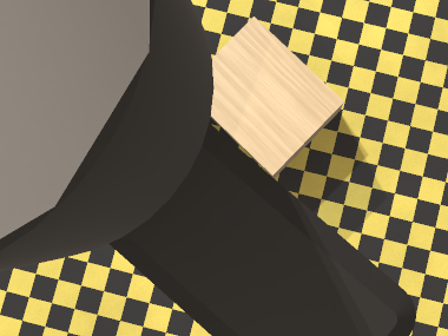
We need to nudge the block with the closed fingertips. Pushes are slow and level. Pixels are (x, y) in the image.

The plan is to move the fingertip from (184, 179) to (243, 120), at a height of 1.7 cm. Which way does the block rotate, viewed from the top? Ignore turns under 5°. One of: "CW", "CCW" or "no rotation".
no rotation
